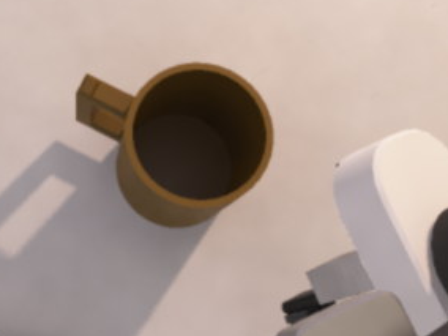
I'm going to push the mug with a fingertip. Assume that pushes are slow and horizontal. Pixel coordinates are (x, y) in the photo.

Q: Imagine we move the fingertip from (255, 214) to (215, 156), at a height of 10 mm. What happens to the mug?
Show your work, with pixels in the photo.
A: In the photo, it goes mostly up.
The center of mass is at (174, 149). Projected to the push's height, it's at (167, 159).
The push's line passes right of the center of mass.
Pushing up, right of the center of mass, turns it counterclockwise.
Answer: It slides, and turns counterclockwise by about 25° (seen from above).
